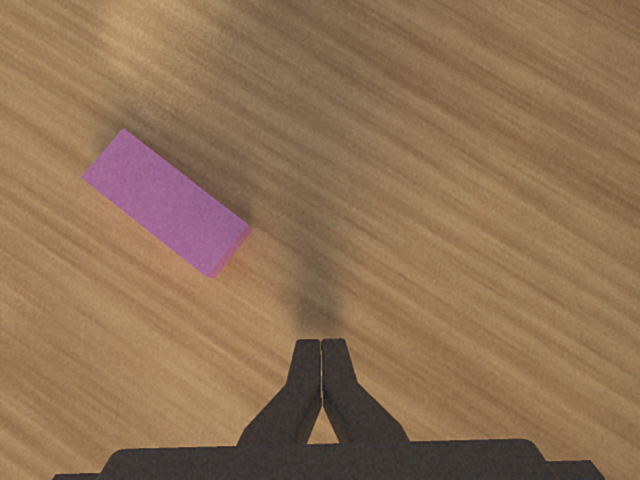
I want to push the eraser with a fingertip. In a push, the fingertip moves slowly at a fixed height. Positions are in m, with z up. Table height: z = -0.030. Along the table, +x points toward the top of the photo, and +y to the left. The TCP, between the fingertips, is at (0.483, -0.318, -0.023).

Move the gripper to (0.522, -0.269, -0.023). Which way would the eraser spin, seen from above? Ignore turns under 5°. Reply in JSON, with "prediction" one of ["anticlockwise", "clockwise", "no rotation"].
{"prediction": "clockwise"}
